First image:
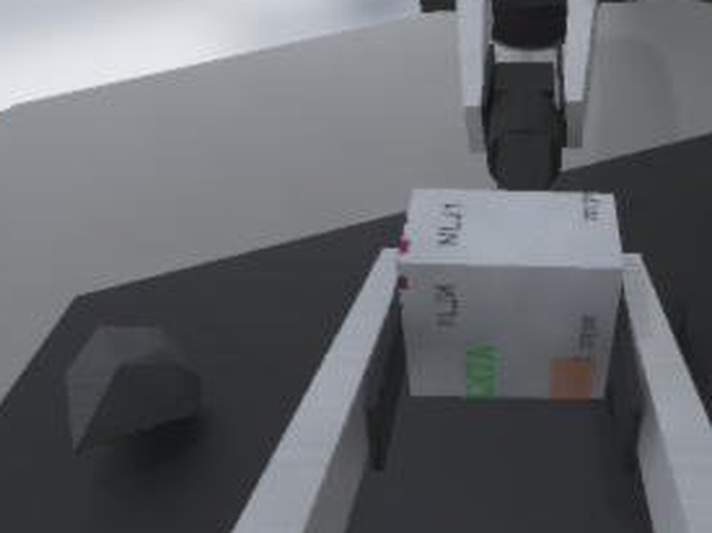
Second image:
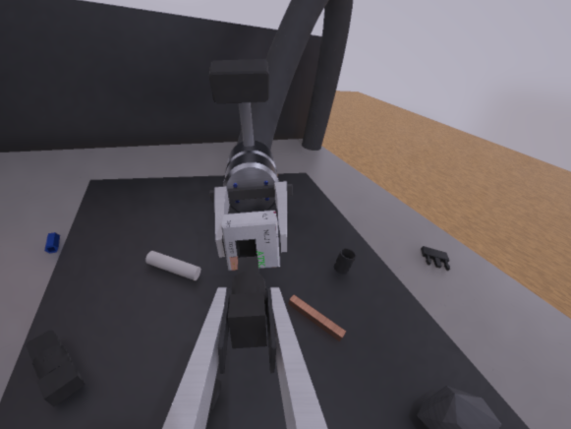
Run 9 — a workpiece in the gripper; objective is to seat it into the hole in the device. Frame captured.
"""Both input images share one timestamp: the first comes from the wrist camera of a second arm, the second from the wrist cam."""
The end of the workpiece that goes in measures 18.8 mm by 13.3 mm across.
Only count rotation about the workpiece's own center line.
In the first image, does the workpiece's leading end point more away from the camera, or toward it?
Toward

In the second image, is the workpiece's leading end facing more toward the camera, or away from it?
Away

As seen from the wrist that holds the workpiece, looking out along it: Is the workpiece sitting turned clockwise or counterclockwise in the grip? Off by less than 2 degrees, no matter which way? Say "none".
Counterclockwise

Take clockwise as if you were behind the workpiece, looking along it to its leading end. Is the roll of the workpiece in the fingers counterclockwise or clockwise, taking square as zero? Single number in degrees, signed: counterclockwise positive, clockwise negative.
4
